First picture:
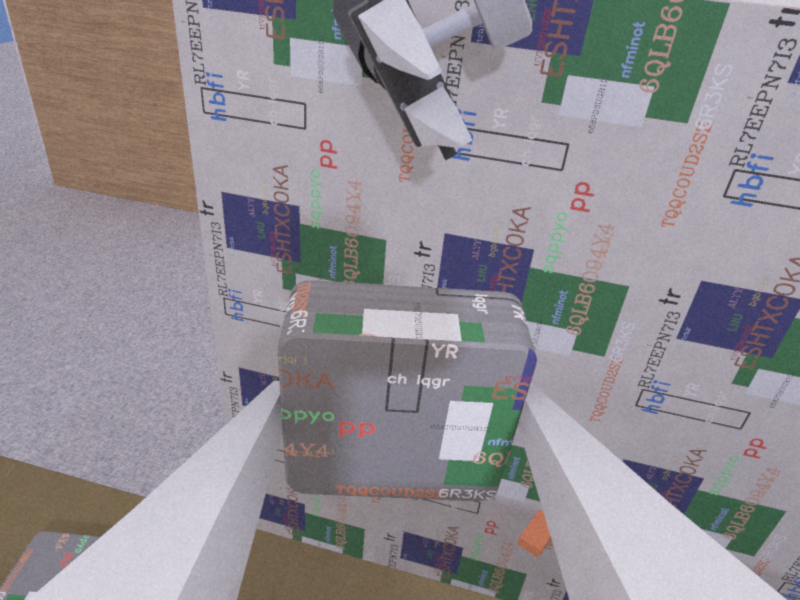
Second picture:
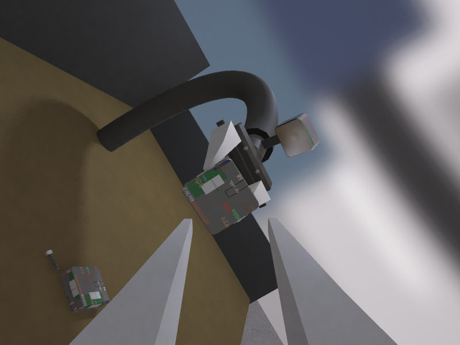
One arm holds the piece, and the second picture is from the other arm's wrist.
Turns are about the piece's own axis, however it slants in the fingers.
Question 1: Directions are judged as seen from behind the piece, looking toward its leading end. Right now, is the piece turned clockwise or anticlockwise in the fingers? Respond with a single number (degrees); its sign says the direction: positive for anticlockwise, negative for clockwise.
-5.1
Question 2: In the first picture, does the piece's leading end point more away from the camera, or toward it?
Away
